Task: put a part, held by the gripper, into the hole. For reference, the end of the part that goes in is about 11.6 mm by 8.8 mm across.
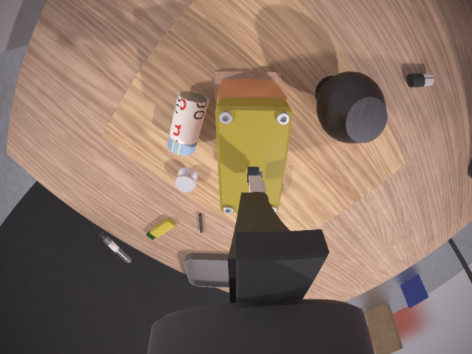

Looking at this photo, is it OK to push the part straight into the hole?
Yes. It's lined up and straight, so guide it straight in.
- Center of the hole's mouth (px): [253, 175]
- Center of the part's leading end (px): [254, 183]
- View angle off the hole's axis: 36 degrees
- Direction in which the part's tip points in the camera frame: [0.00, -0.59, 0.81]
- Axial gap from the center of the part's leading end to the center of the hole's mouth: 8.5 mm
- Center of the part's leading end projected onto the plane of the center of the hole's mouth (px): [253, 174]
